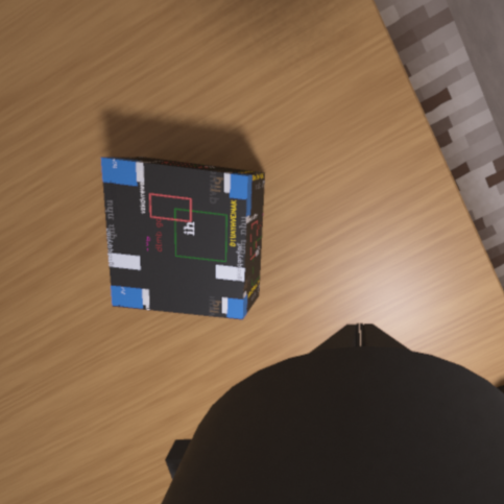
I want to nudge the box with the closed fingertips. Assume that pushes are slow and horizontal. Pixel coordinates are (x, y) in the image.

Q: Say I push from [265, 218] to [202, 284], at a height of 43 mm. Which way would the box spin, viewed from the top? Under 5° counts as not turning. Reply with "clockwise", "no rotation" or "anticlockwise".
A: clockwise
